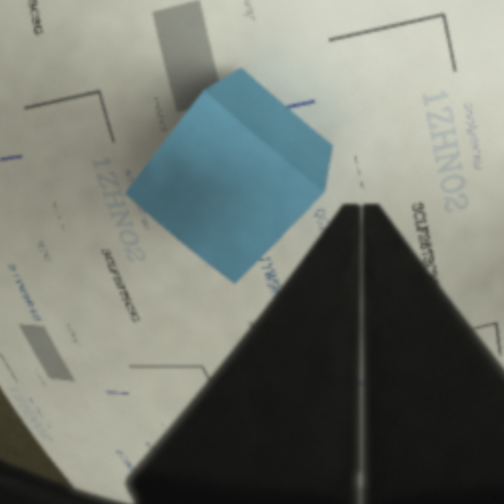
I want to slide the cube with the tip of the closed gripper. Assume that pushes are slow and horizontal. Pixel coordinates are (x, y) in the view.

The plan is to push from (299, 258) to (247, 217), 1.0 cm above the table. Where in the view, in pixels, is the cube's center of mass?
(236, 169)

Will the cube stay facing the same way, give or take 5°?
No.
